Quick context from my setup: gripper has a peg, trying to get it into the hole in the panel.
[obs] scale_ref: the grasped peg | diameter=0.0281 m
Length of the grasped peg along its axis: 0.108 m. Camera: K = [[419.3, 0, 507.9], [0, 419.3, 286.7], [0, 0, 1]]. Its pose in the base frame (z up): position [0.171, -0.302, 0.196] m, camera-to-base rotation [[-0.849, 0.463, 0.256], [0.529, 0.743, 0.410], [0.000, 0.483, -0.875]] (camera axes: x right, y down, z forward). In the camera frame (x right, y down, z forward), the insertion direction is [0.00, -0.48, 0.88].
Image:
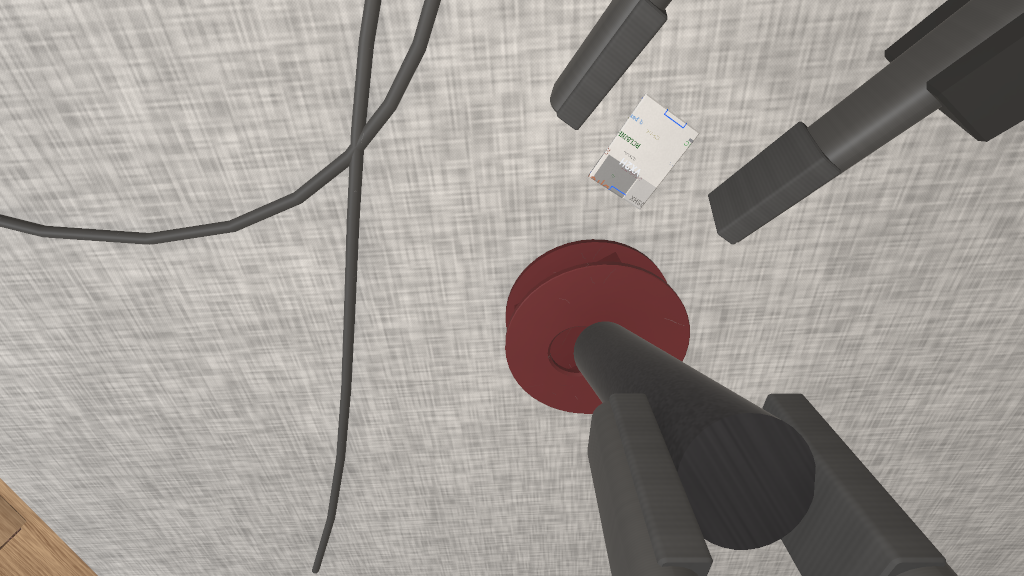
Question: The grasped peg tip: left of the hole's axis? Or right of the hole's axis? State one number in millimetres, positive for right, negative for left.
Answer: 11.4
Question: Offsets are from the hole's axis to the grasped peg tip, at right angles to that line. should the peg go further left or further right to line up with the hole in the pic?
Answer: further left
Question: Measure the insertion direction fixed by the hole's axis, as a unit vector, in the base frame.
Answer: [0.00, 0.00, -1.00]
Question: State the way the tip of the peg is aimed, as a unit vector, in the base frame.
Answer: [0.24, 0.33, -0.91]
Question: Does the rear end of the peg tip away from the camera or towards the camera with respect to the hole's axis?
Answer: Towards
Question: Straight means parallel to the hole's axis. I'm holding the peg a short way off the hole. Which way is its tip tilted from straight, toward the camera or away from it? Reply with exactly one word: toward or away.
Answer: away
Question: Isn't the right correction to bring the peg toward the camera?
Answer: No
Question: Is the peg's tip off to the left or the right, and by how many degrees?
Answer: The left, 8.8°
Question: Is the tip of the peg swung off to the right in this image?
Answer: No.
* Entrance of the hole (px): (579,352)
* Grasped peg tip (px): (604,352)
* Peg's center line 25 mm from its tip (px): (620,367)
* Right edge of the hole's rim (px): (607,345)
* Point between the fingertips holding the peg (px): (695,431)
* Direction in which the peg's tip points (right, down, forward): [-0.03, -0.08, 1.00]
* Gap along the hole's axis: 14.3 mm
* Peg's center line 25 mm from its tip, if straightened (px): (617,390)
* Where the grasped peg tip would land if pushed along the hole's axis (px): (598,333)
